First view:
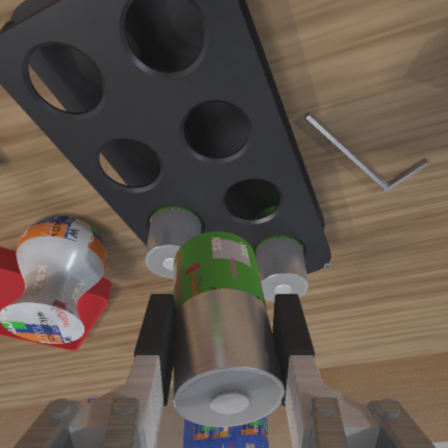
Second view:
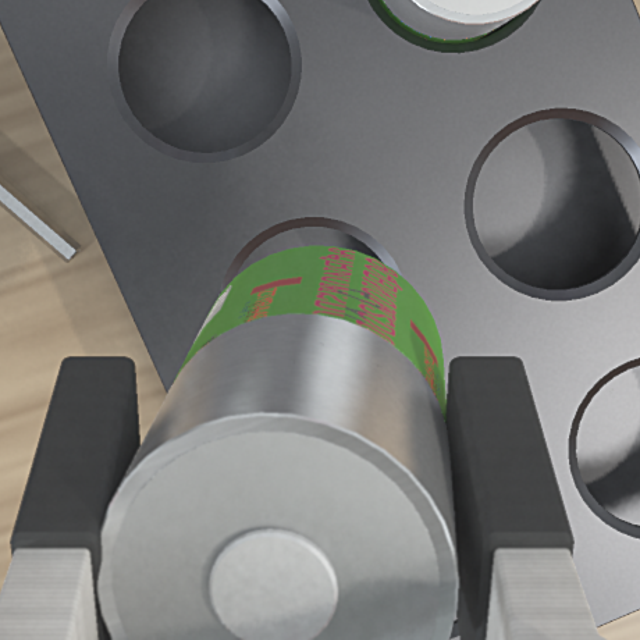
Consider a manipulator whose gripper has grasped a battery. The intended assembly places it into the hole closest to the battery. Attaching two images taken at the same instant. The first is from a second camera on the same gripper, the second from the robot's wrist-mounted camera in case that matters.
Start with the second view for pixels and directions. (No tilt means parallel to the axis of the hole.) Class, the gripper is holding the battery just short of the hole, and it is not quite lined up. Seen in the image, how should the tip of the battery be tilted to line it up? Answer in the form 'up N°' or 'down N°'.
down 10°

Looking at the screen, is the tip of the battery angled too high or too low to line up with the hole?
Too high

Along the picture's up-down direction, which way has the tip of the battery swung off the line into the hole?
Upward

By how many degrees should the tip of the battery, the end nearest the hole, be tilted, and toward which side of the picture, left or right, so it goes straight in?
5° to the left

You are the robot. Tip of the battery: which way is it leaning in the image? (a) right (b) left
a

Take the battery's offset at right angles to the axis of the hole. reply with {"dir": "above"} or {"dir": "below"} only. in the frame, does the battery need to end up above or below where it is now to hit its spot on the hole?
{"dir": "below"}
